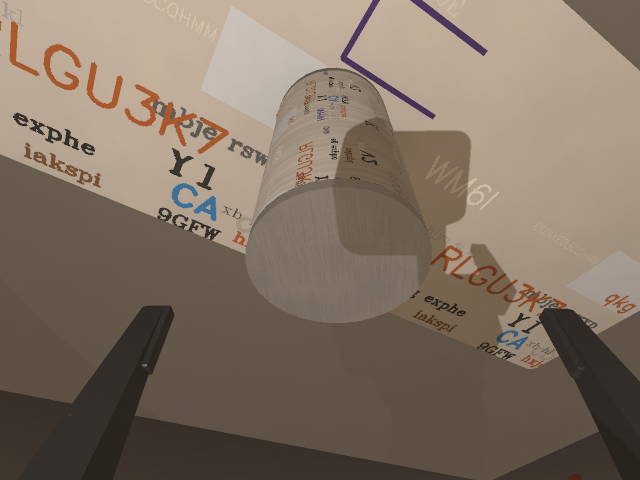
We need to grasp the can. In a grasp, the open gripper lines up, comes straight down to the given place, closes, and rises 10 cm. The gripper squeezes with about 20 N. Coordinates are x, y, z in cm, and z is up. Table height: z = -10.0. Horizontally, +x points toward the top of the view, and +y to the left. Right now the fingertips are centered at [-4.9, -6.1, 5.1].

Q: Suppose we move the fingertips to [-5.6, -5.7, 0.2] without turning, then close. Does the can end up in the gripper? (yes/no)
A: yes

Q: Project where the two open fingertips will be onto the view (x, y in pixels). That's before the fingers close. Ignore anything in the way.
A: [207, 222] and [467, 224]

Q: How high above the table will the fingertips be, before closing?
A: 10.2 cm

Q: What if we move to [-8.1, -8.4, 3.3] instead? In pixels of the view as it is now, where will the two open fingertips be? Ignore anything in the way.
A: [272, 328] and [548, 330]

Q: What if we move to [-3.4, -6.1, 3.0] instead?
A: [182, 219] and [527, 222]

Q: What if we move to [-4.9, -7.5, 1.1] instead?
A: [246, 221] and [530, 223]

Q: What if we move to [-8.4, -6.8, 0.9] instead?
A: [243, 285] and [482, 287]
